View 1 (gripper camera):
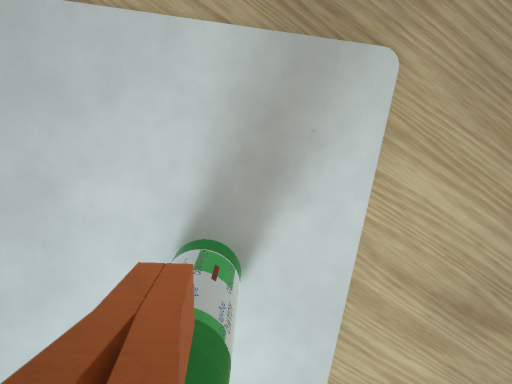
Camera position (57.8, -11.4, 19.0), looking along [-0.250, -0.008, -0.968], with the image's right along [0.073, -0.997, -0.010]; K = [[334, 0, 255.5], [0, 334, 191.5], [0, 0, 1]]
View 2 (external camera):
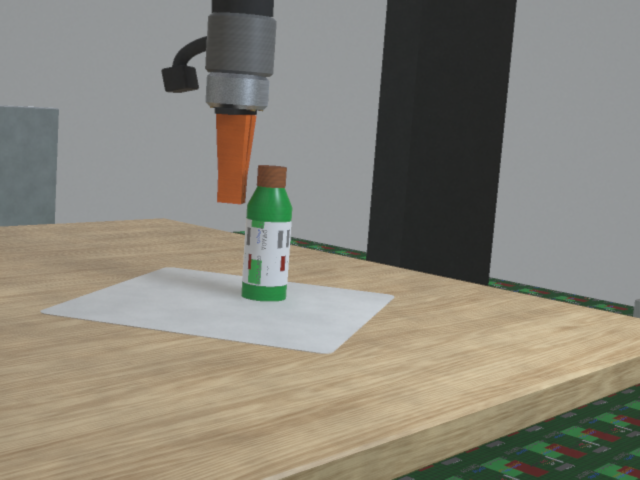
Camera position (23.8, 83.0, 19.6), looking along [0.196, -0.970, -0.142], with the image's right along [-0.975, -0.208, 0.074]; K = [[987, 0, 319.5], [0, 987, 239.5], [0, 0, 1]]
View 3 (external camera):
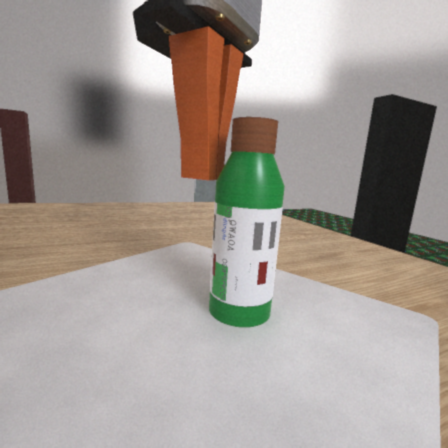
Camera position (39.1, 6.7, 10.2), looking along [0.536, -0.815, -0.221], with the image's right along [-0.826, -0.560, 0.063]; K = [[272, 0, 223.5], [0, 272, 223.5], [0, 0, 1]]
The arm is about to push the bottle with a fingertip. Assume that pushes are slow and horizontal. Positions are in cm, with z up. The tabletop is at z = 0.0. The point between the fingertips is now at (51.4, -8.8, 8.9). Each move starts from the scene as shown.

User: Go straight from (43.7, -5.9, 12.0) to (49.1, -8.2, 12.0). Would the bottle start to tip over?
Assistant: Yes

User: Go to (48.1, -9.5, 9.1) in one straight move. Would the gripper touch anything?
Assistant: Yes.

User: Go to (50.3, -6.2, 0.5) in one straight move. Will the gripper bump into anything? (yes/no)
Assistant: yes
